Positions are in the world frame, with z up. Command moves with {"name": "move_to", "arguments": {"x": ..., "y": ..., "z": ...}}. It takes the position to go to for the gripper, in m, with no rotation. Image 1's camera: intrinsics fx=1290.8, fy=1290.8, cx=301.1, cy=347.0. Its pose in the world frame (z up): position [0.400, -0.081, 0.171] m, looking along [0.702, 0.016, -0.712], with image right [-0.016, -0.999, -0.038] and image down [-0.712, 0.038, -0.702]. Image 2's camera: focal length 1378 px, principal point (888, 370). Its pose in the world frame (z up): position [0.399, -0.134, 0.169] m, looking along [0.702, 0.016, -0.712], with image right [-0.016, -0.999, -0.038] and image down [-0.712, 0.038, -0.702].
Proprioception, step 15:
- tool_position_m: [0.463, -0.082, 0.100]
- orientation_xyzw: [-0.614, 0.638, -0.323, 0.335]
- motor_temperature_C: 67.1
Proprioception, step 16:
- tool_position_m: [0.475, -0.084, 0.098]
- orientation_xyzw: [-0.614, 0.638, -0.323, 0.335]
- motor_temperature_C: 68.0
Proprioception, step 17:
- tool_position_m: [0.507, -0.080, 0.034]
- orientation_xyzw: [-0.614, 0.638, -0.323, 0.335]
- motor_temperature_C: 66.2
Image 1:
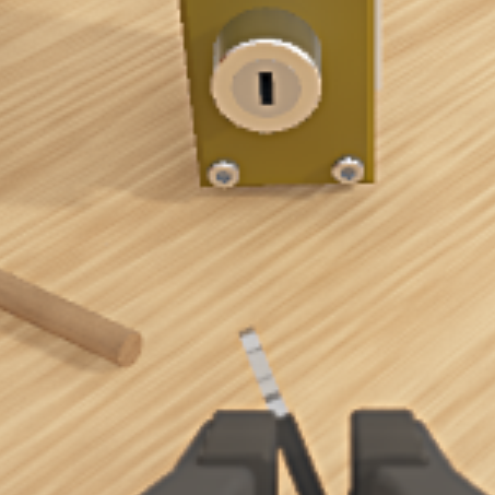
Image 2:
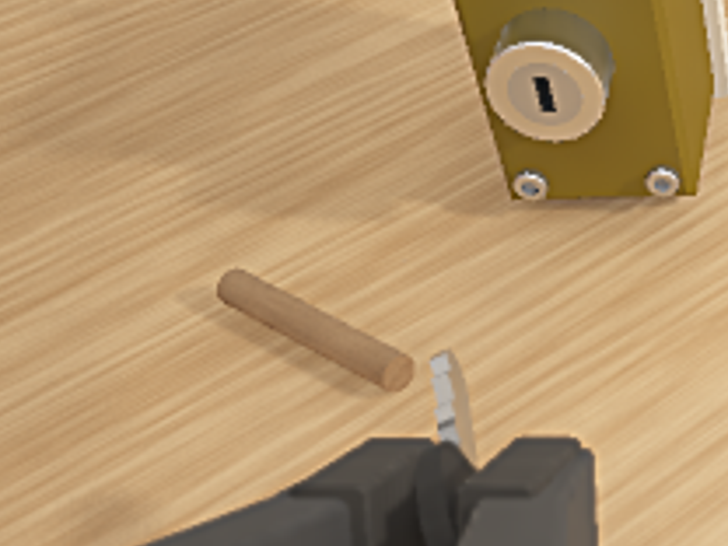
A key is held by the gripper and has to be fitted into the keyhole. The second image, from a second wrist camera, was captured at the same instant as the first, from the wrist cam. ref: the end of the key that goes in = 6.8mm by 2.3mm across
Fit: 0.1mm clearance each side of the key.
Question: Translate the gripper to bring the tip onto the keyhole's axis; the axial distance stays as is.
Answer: {"name": "move_to", "arguments": {"x": 0.507, "y": -0.081, "z": 0.031}}
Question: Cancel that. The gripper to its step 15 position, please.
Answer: {"name": "move_to", "arguments": {"x": 0.463, "y": -0.082, "z": 0.100}}
